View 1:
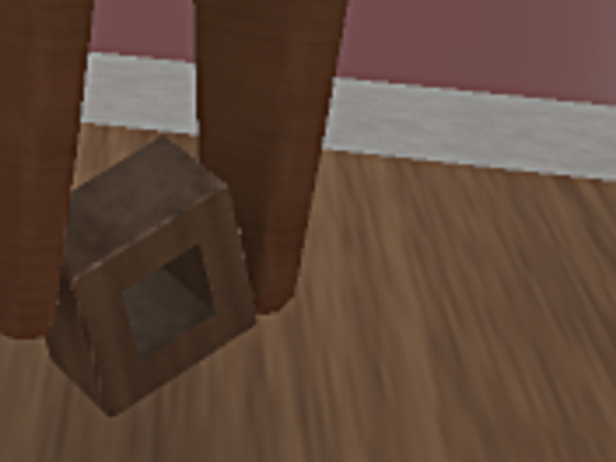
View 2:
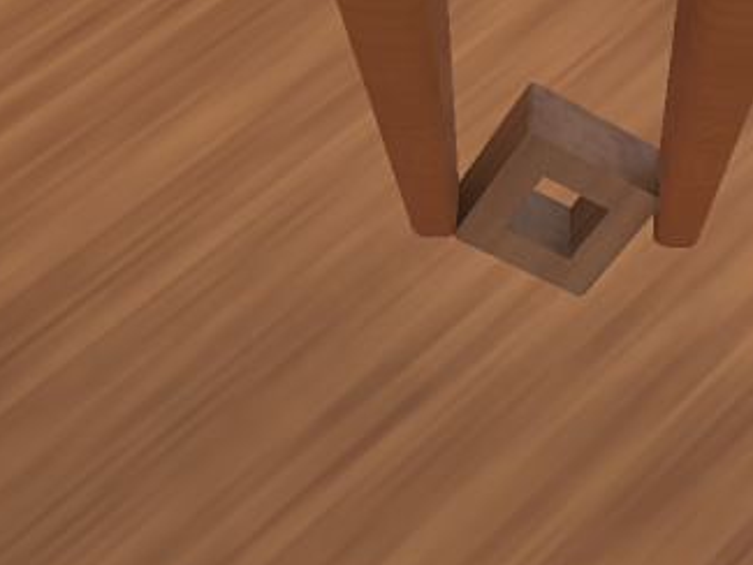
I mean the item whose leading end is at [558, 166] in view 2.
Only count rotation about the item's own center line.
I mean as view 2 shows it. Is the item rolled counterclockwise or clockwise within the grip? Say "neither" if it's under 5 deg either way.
Clockwise
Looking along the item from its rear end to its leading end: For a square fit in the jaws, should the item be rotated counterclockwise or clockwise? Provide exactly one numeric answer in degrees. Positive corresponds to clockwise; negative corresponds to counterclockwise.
-30
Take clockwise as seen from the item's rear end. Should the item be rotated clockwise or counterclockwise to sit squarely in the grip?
Counterclockwise
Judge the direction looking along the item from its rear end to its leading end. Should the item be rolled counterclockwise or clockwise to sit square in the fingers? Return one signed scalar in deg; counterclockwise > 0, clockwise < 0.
30
